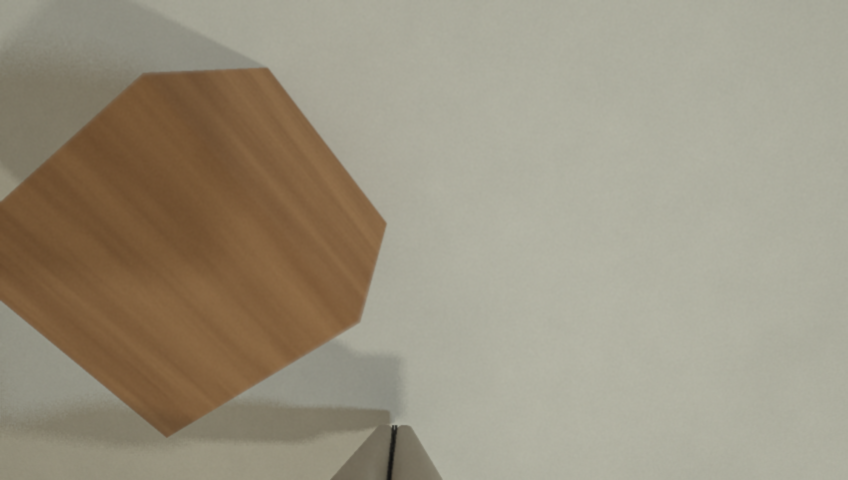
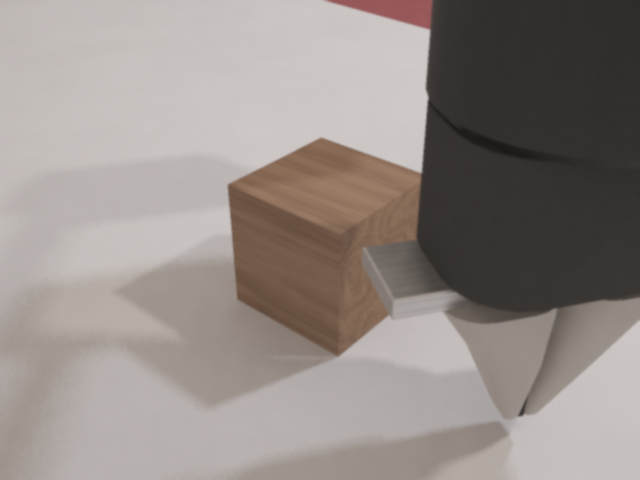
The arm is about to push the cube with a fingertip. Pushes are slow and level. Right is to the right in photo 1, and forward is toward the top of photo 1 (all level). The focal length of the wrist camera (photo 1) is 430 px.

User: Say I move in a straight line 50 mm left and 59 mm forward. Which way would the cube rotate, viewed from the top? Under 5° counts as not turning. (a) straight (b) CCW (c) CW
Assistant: c

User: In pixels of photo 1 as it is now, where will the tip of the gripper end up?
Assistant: (206, 270)
